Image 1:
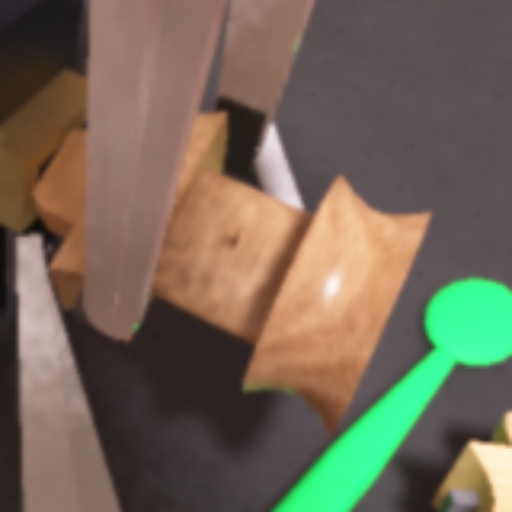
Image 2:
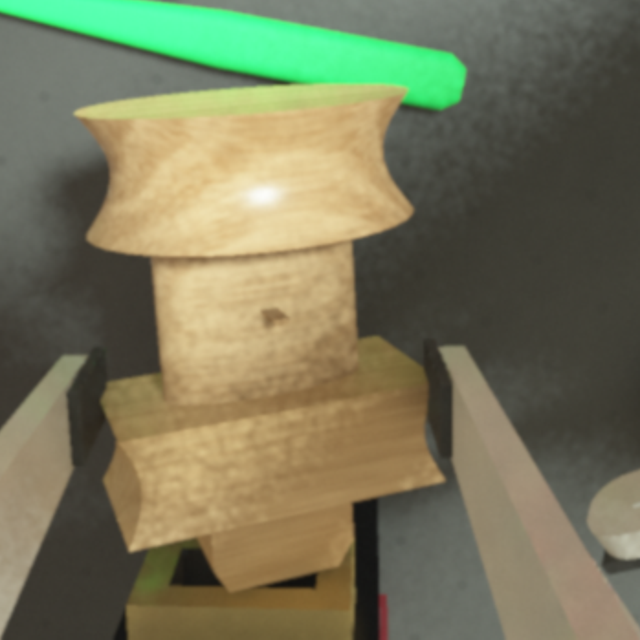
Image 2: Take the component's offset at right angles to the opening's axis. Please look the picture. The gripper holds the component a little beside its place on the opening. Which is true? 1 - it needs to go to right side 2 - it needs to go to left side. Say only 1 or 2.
2
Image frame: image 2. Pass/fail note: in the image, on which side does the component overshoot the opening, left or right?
Right
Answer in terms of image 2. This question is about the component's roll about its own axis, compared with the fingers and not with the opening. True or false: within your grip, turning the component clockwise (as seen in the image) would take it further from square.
False
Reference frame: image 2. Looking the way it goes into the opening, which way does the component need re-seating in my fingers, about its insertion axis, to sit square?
Clockwise
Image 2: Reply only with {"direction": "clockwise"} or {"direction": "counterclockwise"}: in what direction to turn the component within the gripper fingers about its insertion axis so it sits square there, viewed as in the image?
{"direction": "clockwise"}
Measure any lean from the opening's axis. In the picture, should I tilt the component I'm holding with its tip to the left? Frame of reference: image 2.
Yes
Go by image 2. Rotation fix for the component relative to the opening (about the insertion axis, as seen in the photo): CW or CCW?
CW
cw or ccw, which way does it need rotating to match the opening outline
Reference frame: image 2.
cw
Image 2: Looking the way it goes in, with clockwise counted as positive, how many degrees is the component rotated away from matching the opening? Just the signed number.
-23
